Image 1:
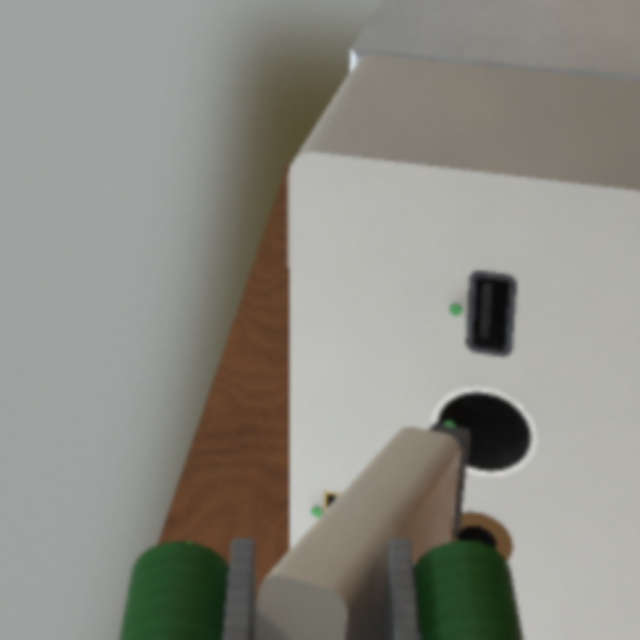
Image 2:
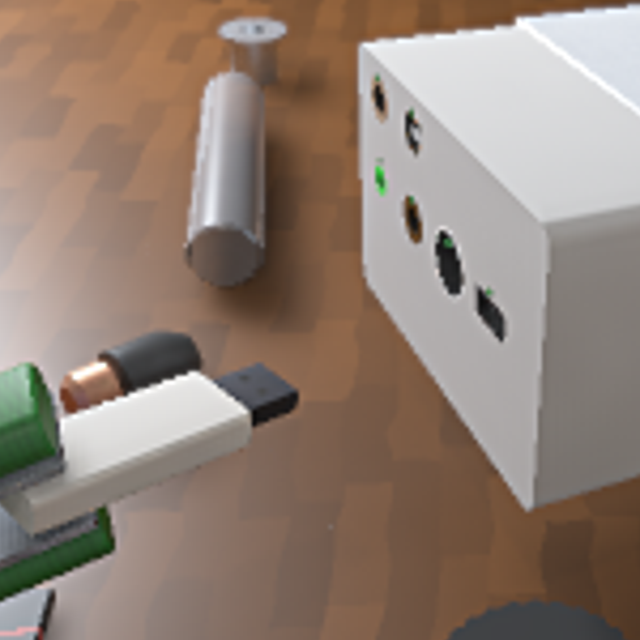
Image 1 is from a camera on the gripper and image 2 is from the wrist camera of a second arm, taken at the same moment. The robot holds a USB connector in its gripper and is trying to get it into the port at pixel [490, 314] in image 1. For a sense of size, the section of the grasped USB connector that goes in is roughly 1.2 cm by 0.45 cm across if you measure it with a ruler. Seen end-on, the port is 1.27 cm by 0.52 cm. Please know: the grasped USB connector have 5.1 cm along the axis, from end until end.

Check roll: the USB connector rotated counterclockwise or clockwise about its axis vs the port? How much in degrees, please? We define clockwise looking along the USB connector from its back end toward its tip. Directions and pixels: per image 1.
0°

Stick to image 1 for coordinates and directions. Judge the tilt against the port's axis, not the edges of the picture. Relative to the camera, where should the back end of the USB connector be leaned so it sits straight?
Away from the camera

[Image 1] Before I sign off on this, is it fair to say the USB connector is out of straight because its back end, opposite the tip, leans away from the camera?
No

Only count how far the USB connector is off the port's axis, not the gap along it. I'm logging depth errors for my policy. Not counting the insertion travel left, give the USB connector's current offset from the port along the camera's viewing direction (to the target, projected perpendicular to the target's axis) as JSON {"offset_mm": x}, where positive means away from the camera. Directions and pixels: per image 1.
{"offset_mm": -8}
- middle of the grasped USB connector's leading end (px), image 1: (446, 476)
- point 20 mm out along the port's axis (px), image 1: (473, 392)
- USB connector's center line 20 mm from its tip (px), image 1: (401, 542)
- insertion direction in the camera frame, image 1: [0.25, -0.32, 0.91]
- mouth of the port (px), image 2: (489, 313)
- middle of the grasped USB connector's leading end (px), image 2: (279, 385)
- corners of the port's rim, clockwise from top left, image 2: (477, 288), (503, 318), (502, 339), (477, 309)
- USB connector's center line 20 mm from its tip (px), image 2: (183, 422)
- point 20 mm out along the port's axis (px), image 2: (399, 333)
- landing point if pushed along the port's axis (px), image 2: (505, 332)
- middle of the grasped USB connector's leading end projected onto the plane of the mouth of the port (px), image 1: (494, 270)
